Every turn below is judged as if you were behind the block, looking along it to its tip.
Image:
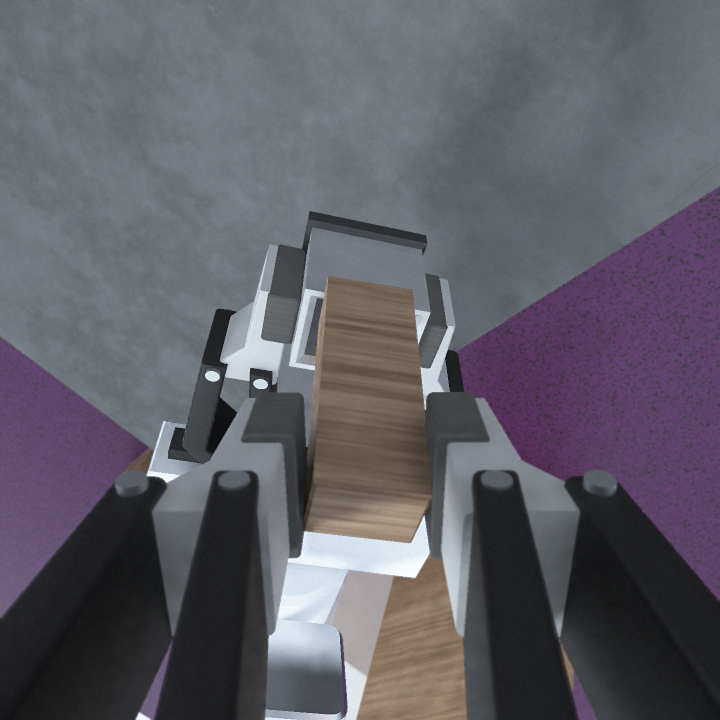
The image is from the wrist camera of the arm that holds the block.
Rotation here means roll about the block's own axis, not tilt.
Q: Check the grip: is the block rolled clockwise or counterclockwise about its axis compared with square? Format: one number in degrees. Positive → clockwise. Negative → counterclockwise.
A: +12
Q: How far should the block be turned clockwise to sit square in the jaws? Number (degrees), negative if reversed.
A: -12
